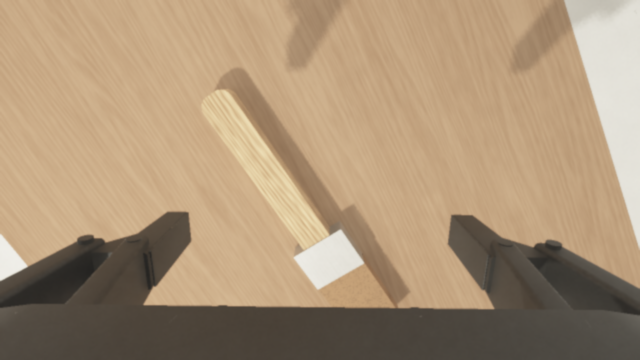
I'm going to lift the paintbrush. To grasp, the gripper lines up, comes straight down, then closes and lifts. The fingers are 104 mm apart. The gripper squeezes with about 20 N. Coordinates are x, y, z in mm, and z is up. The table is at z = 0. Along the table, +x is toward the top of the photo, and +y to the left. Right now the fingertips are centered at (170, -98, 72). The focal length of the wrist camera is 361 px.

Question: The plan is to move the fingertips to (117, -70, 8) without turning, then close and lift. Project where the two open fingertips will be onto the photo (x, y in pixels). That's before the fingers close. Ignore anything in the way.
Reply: (190, 265) and (359, 267)

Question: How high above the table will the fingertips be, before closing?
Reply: 8 mm

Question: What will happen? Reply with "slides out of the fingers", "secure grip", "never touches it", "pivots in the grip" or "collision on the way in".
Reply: collision on the way in

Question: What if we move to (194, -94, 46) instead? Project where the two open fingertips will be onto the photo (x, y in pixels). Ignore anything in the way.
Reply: (196, 156) and (426, 158)

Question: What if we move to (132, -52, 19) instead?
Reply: (148, 250) and (329, 252)

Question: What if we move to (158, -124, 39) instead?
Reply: (267, 222) and (476, 224)

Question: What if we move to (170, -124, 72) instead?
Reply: (253, 226) and (512, 229)
